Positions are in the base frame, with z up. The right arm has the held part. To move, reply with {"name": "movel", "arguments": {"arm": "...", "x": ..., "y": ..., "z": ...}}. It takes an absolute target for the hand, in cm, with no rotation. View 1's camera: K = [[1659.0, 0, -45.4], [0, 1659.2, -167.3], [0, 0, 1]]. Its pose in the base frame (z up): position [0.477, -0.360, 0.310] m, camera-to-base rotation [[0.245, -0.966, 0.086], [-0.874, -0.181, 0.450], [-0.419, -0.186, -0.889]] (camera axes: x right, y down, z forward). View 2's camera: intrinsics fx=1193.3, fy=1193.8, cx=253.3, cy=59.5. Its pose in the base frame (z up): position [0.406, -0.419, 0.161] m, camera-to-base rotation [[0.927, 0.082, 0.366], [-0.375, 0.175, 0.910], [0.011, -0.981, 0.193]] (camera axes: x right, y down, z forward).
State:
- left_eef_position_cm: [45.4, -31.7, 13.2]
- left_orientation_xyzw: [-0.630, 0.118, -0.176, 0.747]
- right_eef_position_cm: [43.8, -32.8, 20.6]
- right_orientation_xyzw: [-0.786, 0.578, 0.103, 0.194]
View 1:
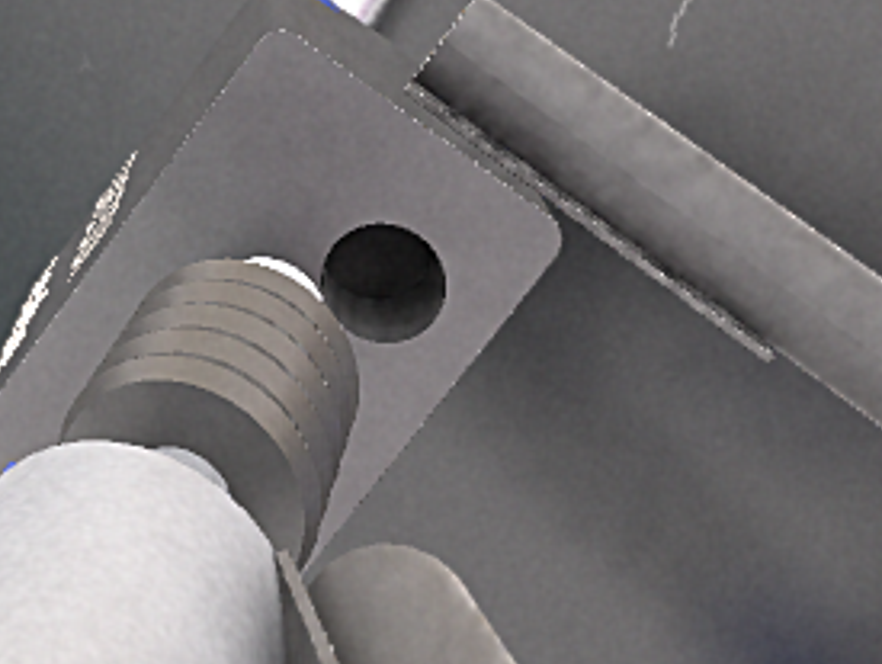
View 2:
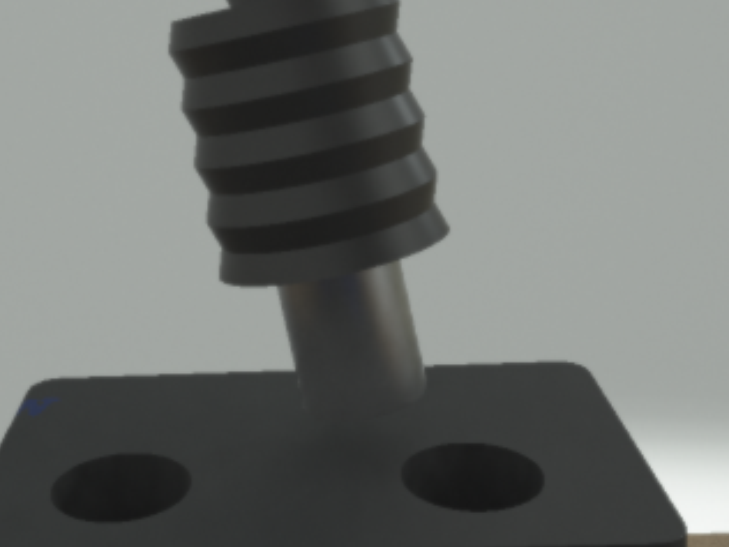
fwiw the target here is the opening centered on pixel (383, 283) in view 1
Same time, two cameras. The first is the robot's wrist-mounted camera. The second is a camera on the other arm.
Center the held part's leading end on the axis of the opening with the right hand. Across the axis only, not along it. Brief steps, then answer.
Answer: Now at [43.8, -32.8, 20.6]
Move by [0.4, -1.0, -0.2]
x: 43.8 + 0.4 = 44.2
y: -32.8 - 1.0 = -33.8
z: 20.6 - 0.2 = 20.4
Answer: {"name": "movel", "arguments": {"arm": "right", "x": 44.2, "y": -33.8, "z": 20.4}}
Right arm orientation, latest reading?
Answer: [-0.786, 0.578, 0.103, 0.194]
